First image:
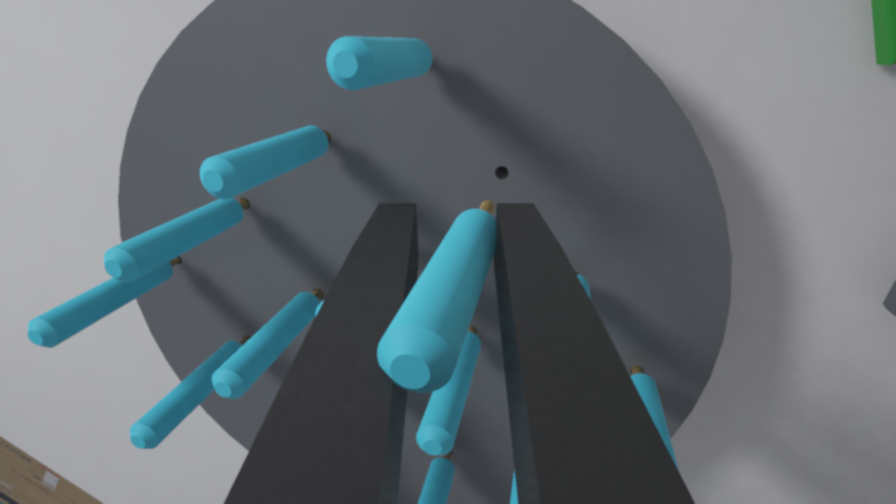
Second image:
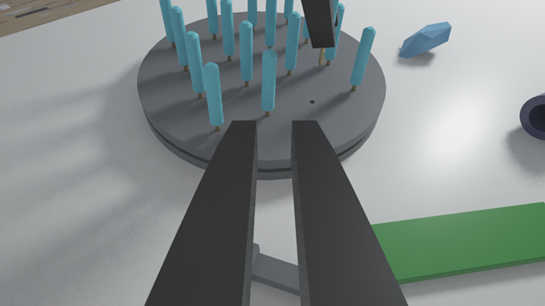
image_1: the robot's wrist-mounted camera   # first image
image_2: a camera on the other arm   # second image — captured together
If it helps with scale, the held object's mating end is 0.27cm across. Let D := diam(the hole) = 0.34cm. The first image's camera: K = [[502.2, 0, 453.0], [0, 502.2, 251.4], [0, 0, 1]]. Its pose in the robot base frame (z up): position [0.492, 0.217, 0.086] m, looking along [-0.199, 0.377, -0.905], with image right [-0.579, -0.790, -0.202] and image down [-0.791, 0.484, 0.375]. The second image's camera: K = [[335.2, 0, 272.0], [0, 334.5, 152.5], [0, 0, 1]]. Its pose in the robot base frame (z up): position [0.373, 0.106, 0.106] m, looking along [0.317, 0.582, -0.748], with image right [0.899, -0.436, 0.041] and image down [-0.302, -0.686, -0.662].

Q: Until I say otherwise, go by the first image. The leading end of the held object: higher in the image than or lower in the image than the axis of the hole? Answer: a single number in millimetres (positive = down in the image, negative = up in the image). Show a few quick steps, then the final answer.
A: Tip at (490, 201), hole at (501, 172)
Gap along the axis ≈ 27.1 mm
Pushed straight in, it lands at (505, 169)
Its miss has a component of 3.4 px up in the image
Scale that way ≈ 4.05 px/mm
Offset = 3.4 / 4.05 = 0.8 mm
=> -0.8
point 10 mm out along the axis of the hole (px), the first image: (496, 183)
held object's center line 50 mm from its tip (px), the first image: (425, 337)
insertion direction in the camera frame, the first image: [0.20, -0.38, 0.90]
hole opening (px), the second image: (312, 101)
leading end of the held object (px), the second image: (319, 67)
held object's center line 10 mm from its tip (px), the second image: (322, 52)
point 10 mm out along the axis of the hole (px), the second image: (314, 89)
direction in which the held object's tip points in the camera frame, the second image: [-0.04, 0.66, 0.75]
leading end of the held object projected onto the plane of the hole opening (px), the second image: (313, 103)
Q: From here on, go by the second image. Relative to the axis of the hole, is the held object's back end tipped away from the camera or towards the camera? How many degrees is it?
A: 0°
